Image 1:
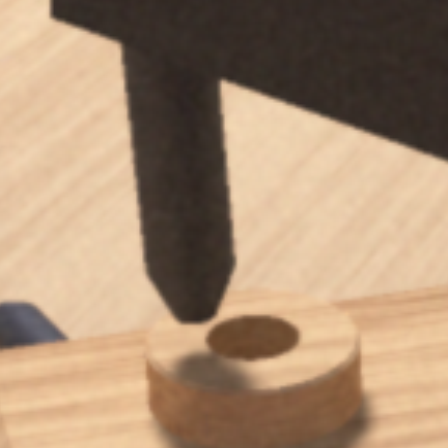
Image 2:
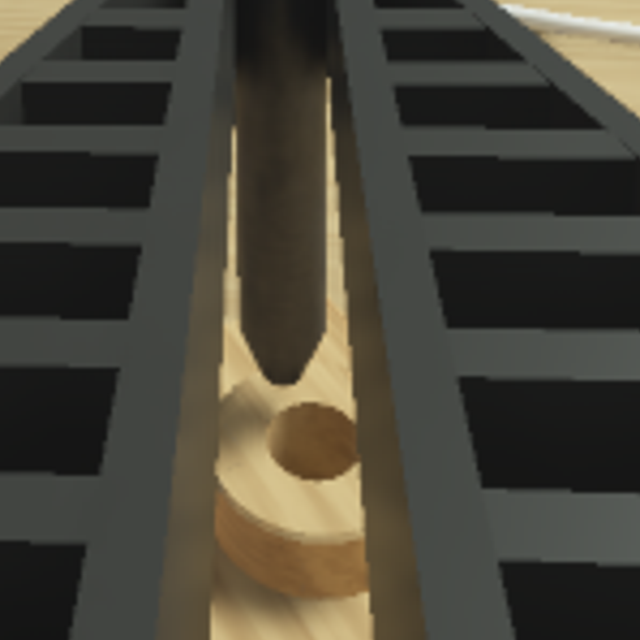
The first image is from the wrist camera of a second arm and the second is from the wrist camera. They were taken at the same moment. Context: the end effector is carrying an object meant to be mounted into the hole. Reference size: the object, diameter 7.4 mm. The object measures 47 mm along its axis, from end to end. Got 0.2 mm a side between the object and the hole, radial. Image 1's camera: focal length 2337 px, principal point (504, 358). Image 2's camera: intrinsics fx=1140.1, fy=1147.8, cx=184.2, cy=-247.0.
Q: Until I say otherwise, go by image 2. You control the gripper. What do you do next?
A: Swing the object's back end 2° toward the camera, pivoting on its tip. Shift the object 2.6 mm right and 4.0 mm toward the camera. Then guide it straight in.
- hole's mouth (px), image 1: (253, 337)
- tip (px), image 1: (195, 314)
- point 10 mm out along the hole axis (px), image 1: (248, 230)
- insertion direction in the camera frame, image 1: [-0.02, 0.87, 0.50]
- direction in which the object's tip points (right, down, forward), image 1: [0.02, 0.87, 0.49]
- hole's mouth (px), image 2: (313, 440)
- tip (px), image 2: (282, 370)
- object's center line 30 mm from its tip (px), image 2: (280, 39)
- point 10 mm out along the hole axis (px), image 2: (313, 335)
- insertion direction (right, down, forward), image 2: [0.03, 0.97, 0.23]
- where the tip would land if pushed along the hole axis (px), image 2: (282, 400)
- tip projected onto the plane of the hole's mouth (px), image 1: (197, 346)
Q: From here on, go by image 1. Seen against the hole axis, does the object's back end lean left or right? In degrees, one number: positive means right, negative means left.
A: -2
